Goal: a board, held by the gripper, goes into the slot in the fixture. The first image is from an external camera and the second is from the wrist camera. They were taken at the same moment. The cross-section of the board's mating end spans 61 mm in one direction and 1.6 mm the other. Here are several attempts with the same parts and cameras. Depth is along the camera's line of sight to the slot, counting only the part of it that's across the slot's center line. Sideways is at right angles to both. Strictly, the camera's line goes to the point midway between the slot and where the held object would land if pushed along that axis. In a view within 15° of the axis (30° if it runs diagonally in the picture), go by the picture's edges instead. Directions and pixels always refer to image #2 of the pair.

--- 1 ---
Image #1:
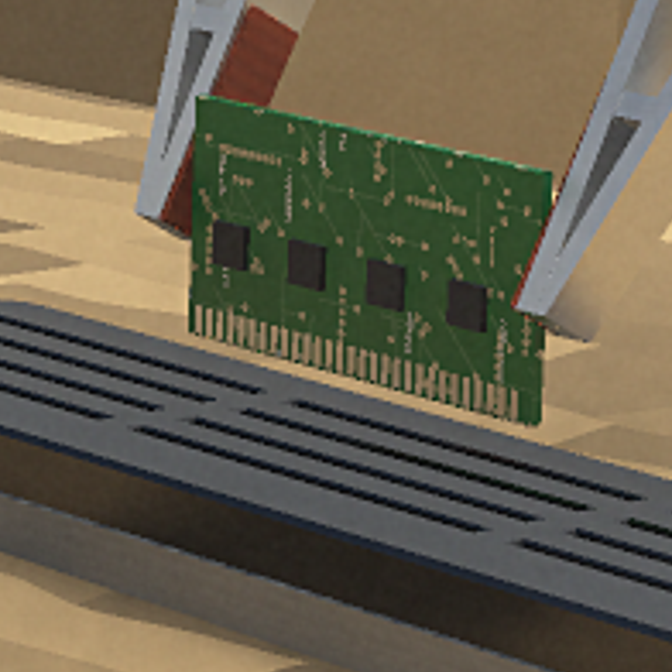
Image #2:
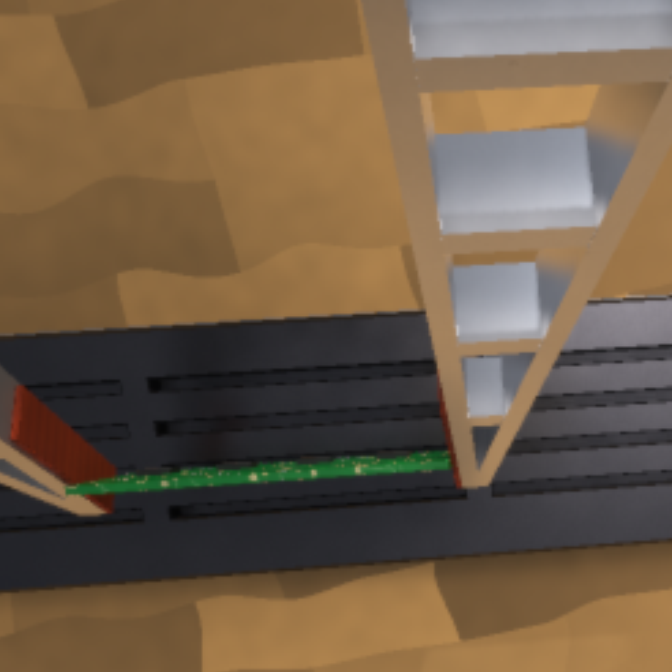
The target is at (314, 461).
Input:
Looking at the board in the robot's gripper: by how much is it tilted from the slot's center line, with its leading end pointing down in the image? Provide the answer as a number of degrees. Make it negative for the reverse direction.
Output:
0
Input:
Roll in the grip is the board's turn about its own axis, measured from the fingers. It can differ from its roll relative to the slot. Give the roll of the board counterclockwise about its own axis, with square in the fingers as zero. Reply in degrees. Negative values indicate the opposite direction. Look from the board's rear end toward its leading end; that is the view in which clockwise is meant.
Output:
0

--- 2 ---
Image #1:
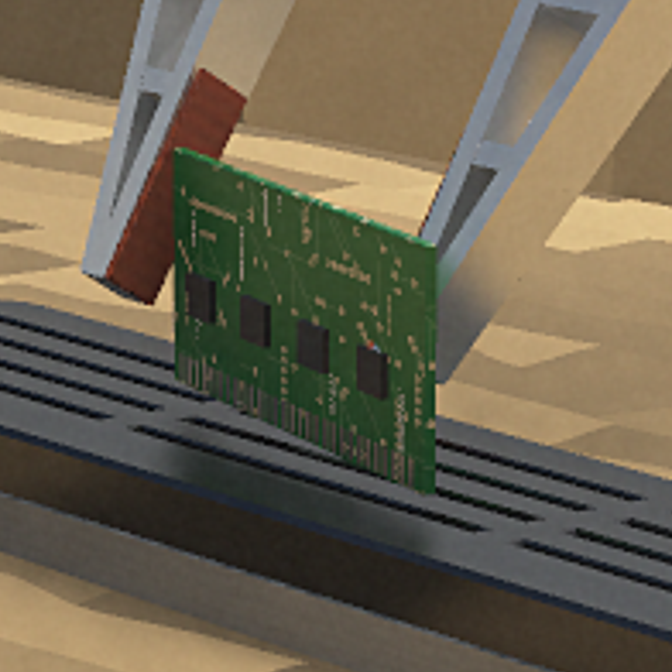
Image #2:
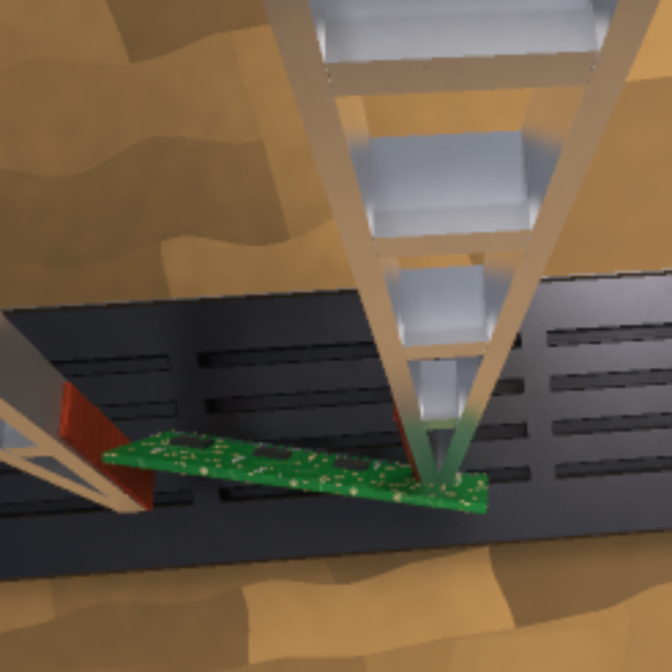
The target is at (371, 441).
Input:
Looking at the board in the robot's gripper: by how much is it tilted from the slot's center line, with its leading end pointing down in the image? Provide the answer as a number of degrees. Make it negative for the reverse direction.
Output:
-3
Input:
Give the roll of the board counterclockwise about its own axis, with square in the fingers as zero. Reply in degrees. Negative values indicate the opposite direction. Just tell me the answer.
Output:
-12

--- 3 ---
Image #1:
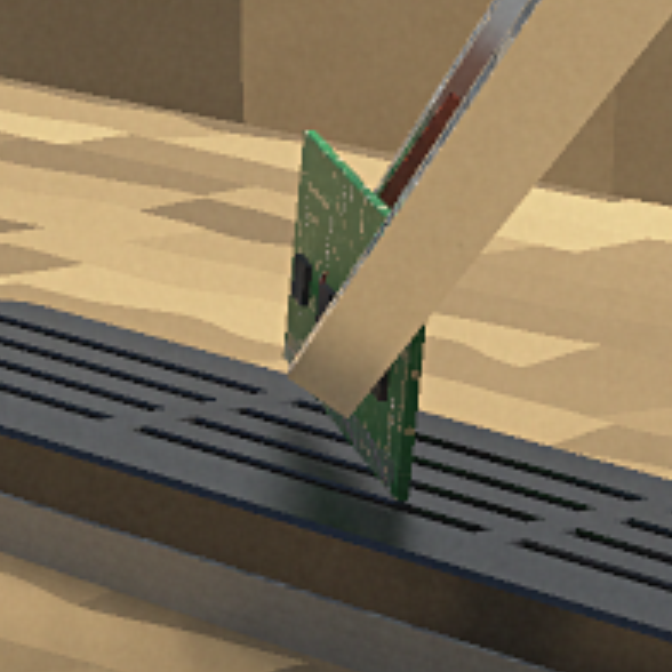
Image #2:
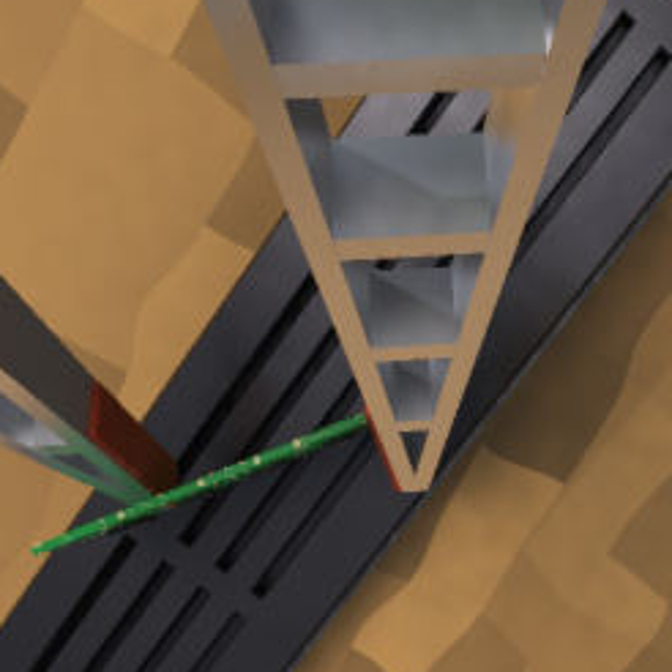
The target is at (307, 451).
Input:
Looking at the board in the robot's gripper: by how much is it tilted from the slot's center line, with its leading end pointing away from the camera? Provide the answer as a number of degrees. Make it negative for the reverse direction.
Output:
+3
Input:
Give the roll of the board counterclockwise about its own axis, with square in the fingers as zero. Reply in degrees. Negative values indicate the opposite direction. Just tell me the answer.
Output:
+18

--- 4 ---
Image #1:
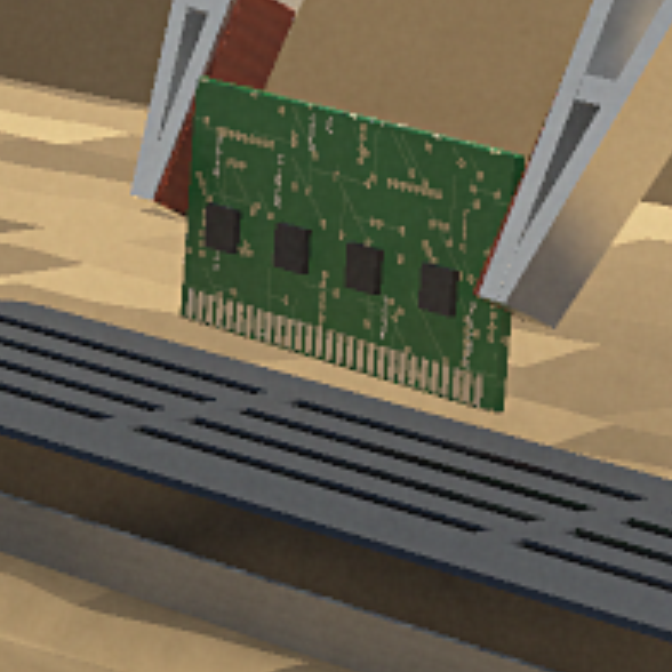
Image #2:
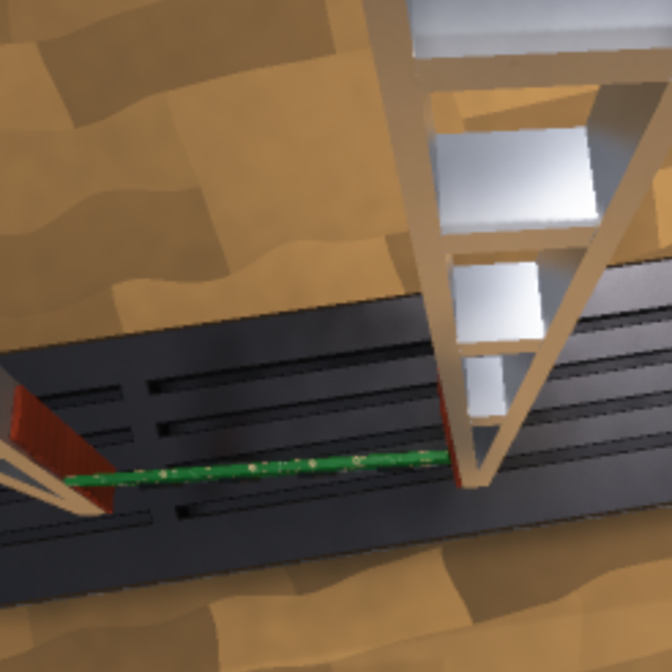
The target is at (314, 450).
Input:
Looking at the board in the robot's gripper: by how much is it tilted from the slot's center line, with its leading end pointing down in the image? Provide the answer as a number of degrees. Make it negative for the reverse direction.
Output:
+3
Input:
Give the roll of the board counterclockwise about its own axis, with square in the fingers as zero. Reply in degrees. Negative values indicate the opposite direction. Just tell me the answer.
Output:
0

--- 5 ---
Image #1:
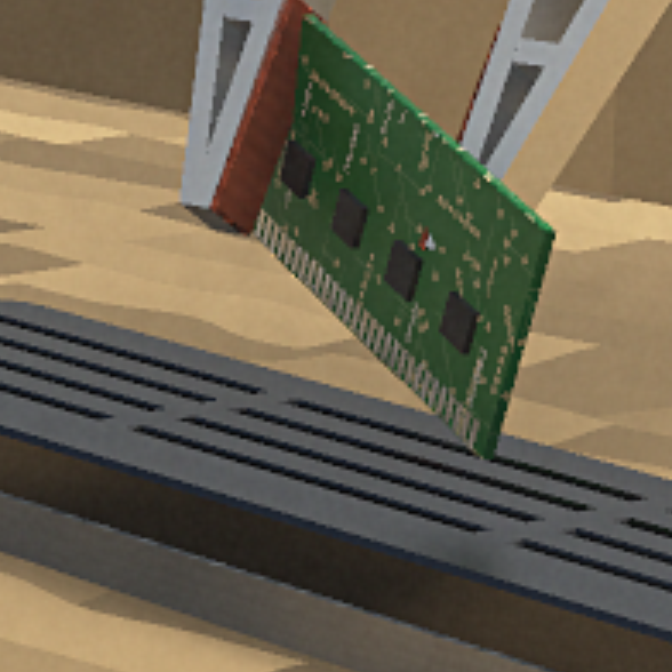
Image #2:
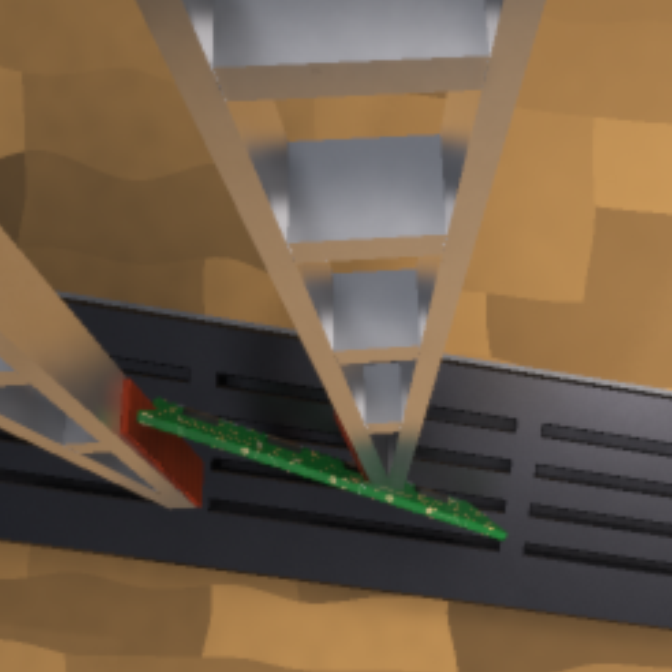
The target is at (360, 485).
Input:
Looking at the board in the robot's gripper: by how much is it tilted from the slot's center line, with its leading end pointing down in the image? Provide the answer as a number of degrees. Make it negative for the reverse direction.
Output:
-2
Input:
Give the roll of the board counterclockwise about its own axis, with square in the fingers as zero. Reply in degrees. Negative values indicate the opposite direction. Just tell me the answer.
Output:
-26

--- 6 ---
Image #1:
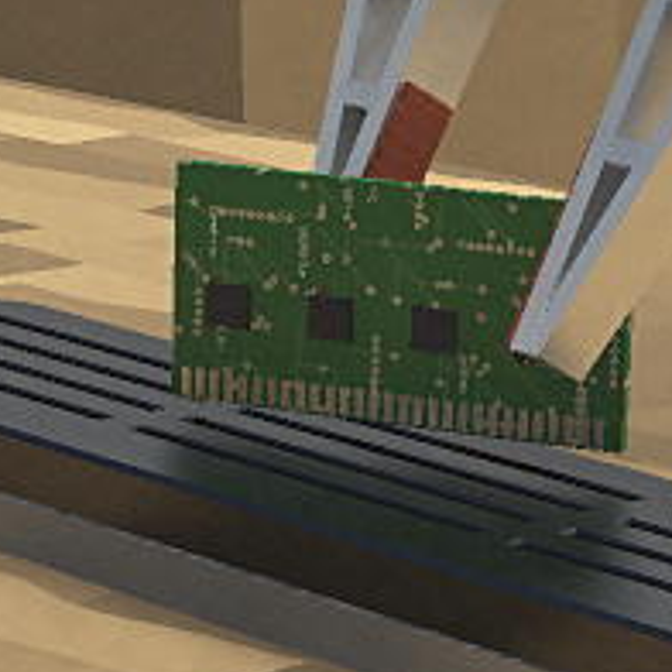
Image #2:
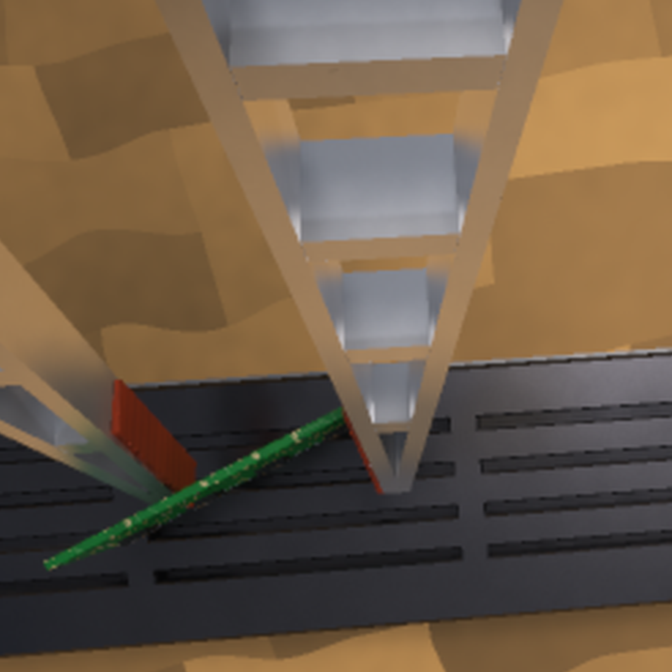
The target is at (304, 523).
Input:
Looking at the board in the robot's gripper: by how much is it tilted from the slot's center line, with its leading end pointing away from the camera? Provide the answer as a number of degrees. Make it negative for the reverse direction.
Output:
-1
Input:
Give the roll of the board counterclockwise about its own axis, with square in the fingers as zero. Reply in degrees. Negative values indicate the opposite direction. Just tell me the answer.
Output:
+23
